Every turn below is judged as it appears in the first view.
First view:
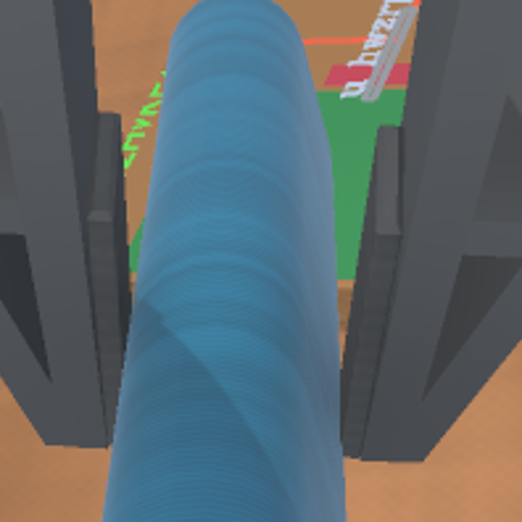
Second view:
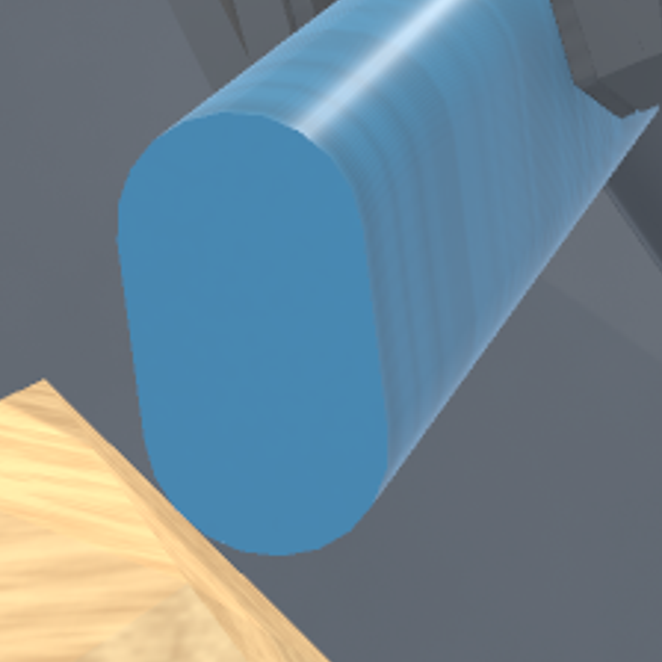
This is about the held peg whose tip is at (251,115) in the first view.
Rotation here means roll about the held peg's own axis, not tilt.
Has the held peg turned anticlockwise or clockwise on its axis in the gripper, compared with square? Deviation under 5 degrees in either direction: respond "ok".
anticlockwise
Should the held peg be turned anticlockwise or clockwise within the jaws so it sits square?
clockwise
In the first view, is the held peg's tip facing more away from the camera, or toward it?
away
